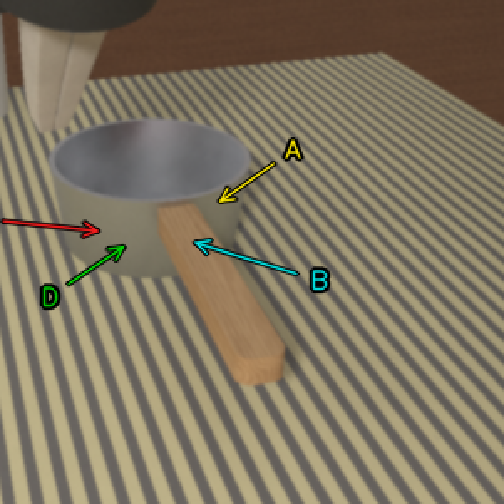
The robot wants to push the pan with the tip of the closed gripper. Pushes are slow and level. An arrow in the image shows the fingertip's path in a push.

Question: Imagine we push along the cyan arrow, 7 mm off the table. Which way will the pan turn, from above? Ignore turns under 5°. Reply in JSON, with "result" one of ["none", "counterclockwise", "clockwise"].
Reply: {"result": "none"}
